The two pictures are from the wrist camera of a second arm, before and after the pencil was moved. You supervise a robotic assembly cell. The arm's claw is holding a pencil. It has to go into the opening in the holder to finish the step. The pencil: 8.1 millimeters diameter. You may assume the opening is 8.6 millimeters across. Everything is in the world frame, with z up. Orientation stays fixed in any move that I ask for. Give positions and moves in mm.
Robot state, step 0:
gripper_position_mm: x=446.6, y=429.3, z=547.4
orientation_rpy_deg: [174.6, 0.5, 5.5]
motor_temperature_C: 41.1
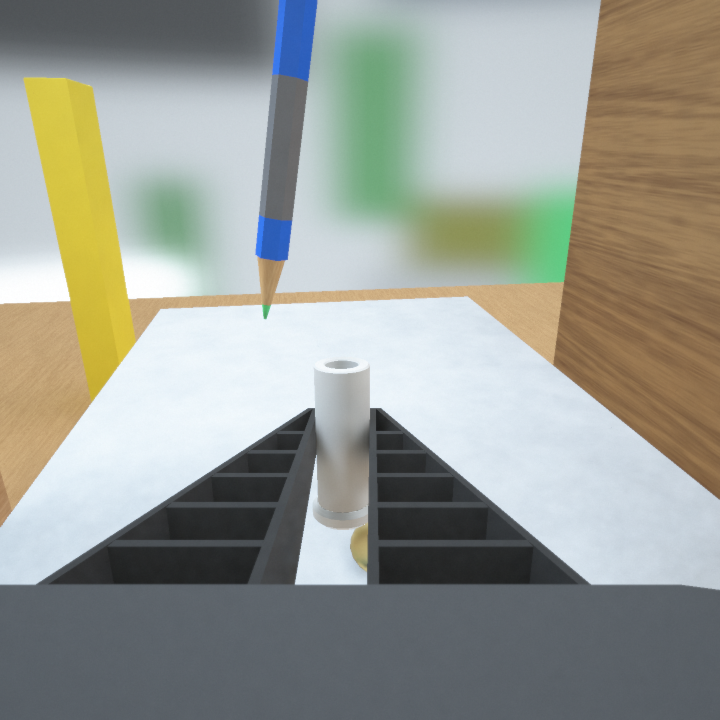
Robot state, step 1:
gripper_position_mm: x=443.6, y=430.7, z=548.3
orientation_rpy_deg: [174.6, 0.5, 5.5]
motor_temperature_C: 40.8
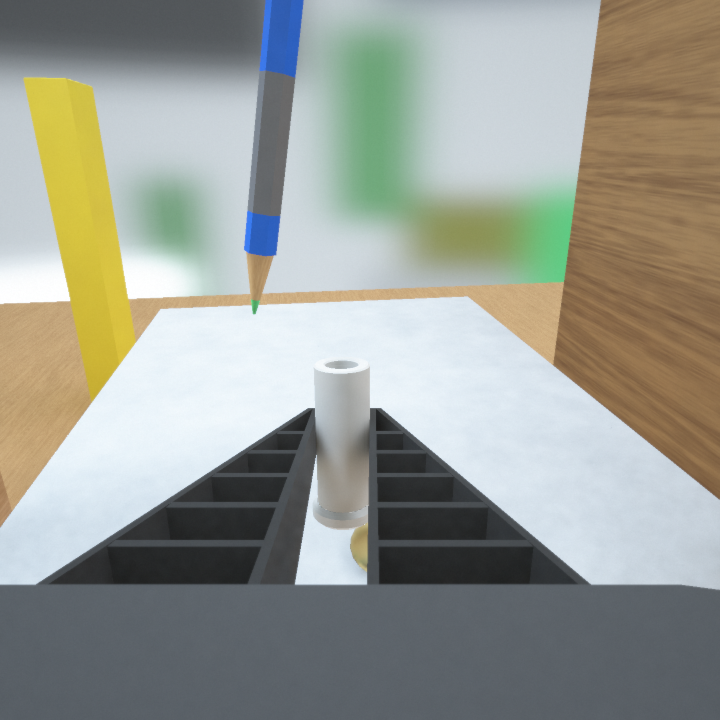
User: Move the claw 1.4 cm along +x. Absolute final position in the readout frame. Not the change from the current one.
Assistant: x=457.6, y=430.7, z=548.3
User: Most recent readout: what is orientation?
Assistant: [174.6, 0.5, 5.5]
